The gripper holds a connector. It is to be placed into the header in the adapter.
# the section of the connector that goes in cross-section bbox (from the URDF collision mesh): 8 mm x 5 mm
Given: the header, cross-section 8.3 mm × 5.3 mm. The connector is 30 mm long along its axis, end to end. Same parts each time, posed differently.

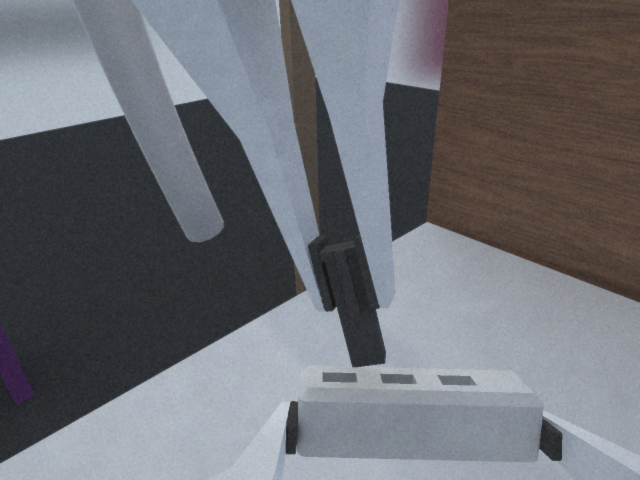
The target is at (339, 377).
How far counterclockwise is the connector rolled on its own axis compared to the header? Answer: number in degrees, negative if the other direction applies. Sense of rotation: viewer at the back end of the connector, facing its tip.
-10
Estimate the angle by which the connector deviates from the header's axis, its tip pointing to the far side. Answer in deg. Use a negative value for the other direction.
8
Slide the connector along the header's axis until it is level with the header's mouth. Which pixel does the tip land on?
(368, 378)
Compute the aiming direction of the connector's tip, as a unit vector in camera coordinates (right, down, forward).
[0.24, 0.94, 0.25]

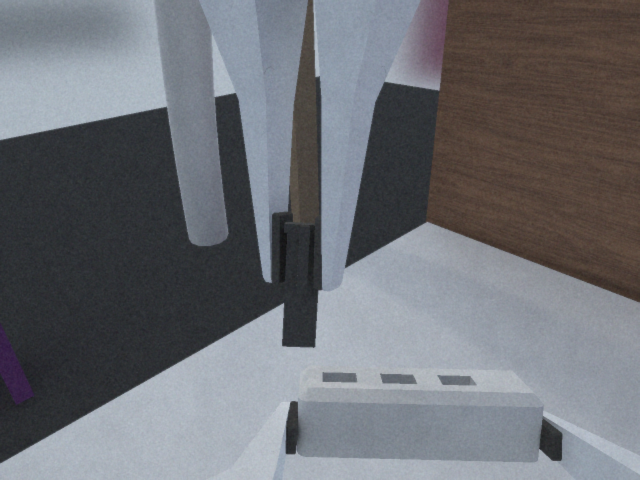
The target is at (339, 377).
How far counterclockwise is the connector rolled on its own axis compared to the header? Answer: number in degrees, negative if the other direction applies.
2
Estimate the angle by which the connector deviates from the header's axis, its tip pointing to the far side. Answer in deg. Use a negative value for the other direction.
-1
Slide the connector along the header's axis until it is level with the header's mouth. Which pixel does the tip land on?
(297, 372)
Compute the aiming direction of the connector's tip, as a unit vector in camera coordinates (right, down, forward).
[-0.06, 0.99, 0.12]

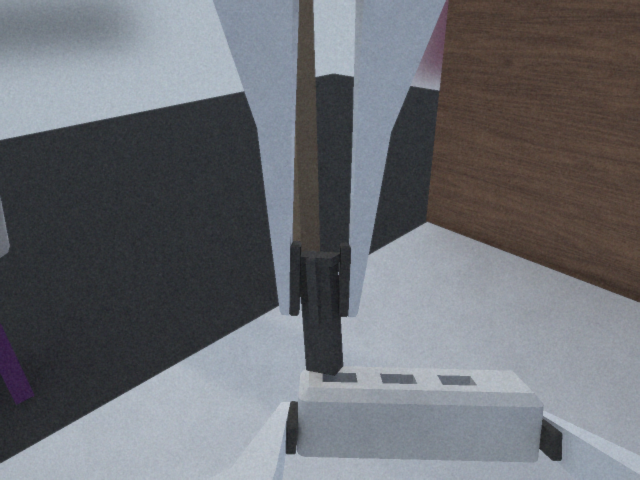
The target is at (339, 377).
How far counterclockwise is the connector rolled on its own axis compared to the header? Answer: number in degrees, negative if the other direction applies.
-26
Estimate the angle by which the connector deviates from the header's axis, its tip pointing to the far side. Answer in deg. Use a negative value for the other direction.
4
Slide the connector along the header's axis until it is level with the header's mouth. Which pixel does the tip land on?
(324, 371)
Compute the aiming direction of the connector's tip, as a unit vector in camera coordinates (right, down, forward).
[0.06, 0.97, 0.22]

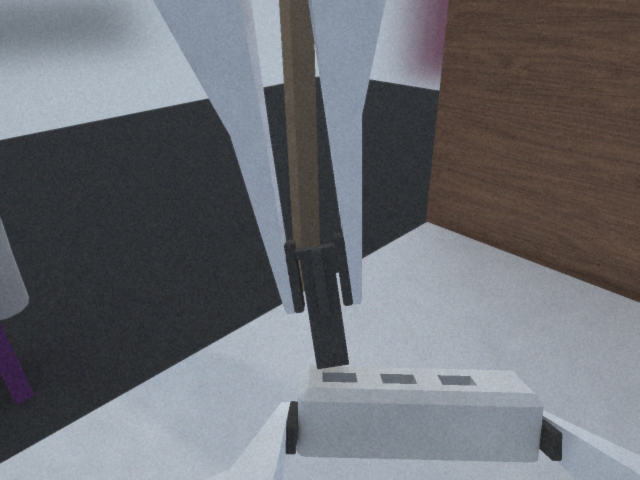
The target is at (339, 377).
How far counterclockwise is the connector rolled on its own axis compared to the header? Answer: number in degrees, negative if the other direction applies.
2
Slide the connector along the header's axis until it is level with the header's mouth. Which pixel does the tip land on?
(332, 371)
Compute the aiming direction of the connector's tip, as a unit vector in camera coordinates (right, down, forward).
[0.15, 0.98, 0.15]

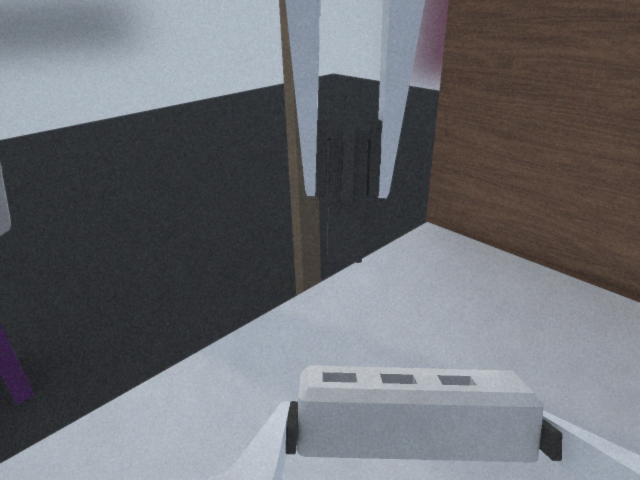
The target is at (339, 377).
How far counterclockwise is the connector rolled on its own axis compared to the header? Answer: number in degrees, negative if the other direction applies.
0
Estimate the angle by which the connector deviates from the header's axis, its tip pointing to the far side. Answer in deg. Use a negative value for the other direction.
0
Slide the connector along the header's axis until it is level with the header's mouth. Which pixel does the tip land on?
(339, 377)
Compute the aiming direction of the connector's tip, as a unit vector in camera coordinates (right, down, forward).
[-0.03, 0.99, 0.15]
